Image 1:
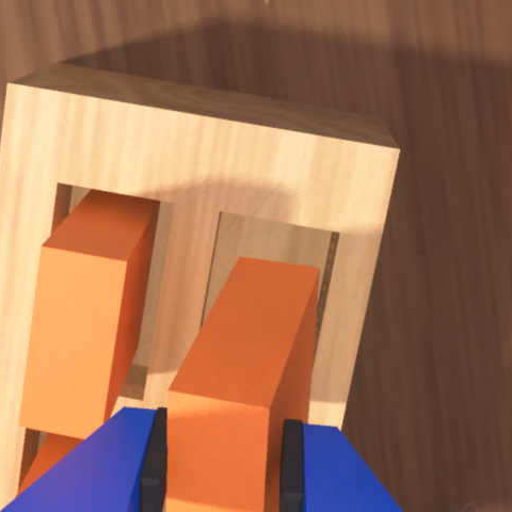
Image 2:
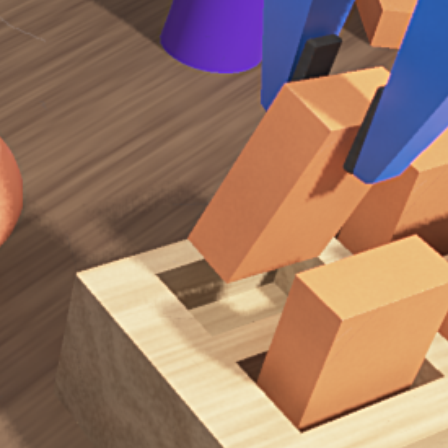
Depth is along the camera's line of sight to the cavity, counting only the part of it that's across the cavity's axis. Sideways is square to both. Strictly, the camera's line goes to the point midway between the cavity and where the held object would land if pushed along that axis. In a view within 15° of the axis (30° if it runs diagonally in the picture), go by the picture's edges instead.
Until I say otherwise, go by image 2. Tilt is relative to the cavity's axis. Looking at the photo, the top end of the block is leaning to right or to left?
right
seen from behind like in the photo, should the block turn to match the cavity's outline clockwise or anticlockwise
clockwise
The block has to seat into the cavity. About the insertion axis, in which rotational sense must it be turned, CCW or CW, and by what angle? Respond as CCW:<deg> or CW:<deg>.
CW:6.1
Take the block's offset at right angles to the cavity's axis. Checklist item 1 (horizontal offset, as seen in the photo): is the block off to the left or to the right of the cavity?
Left
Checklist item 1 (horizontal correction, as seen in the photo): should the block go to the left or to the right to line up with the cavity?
Right
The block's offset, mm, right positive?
-2 mm
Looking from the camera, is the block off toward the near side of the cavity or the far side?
Far side
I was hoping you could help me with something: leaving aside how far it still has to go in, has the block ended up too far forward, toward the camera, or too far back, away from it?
back
